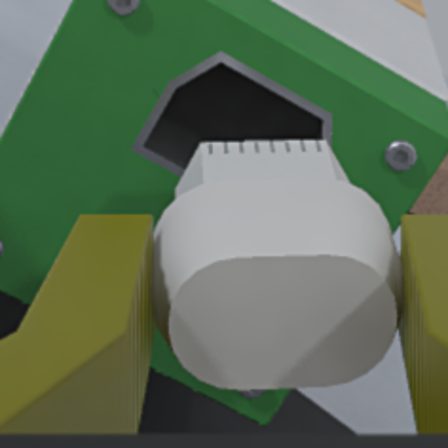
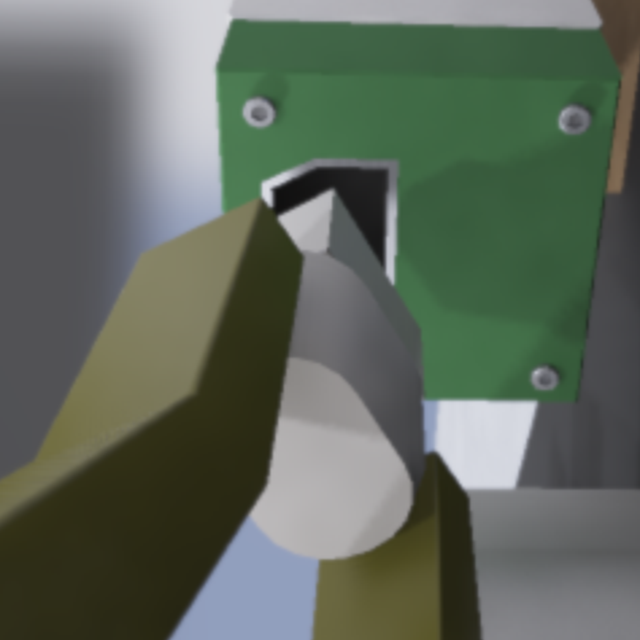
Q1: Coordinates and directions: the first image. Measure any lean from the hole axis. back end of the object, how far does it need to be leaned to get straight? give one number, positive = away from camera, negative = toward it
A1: -2.0°
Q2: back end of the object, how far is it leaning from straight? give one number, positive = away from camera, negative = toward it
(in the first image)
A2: +2.0°
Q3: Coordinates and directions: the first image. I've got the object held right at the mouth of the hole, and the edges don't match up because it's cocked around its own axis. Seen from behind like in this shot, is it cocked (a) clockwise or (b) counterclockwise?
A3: b
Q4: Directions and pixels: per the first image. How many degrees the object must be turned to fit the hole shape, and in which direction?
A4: 30.2° clockwise
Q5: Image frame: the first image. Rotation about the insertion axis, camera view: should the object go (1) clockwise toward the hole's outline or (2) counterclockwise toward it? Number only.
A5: 1
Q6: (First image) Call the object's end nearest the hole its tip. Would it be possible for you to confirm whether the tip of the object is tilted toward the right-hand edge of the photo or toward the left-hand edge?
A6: It is tilted toward the left-hand edge.
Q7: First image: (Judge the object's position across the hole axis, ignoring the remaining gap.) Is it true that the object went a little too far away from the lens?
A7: Yes
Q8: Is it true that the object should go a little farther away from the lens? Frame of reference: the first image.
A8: No
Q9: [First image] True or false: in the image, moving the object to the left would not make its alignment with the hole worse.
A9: True
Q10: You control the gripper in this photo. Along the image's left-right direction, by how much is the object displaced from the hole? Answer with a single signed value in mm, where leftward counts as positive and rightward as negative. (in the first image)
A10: -3.1 mm
